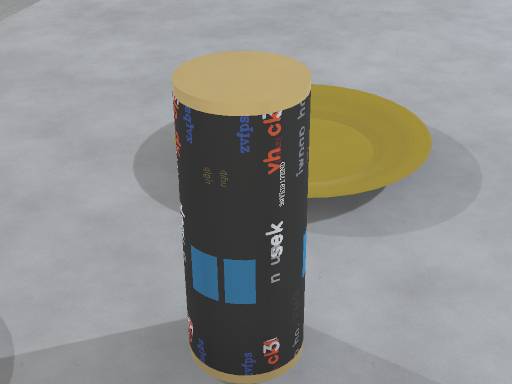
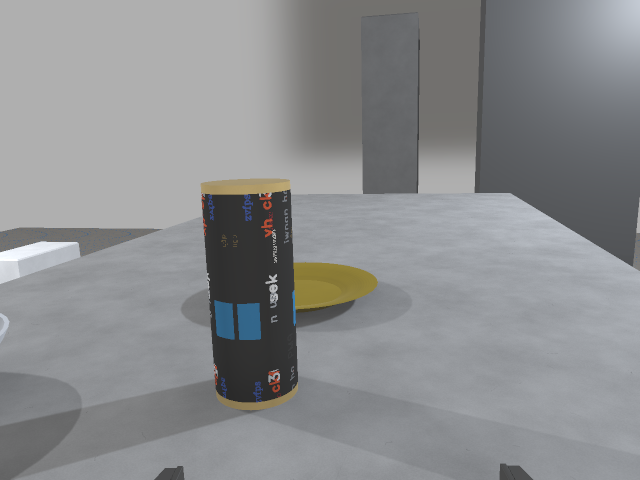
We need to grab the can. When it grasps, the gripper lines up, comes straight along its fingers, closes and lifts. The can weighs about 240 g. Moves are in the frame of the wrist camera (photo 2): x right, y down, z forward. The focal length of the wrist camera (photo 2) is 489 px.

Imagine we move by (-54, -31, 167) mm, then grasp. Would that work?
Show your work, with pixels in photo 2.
Open fingertips: (172, 294) and (309, 291)
Their height above the table: 67 mm
Way in: clear.
The fingers overlap it by 19 mm from their tips.
Width at the pads: 48 mm
Once gripped, the pads press on it about 20° from head-on.
Weight: about 240 g
Center of mass: (251, 289)
The pads can hold that.
Answer: Yes.

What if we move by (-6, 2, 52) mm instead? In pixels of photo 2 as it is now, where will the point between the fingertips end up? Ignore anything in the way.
(319, 416)

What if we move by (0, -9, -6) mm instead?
(341, 455)

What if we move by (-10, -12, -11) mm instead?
(301, 451)
